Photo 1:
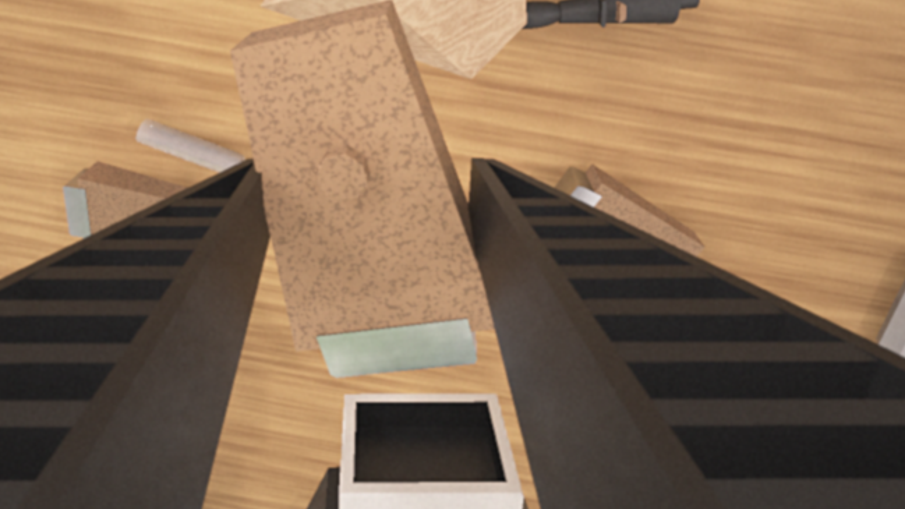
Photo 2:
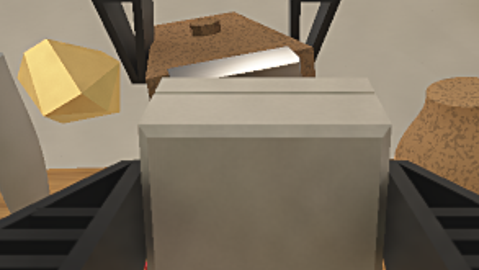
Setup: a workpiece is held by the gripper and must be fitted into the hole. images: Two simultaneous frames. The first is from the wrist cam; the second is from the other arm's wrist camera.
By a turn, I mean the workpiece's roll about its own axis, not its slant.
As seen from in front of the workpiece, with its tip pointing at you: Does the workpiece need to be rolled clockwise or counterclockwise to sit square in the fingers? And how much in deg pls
7° clockwise
